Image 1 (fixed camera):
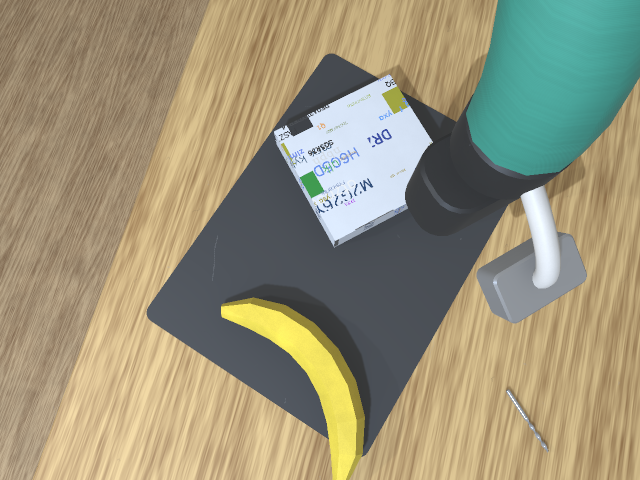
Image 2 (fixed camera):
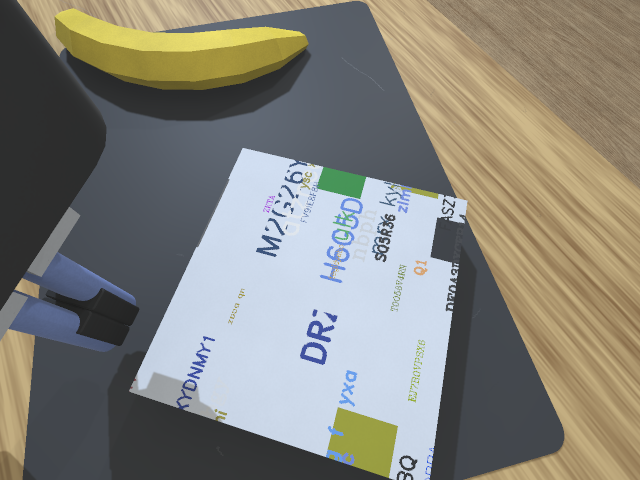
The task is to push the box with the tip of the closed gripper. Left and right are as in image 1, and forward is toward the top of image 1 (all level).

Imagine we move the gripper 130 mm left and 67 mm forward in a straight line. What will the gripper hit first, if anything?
The box
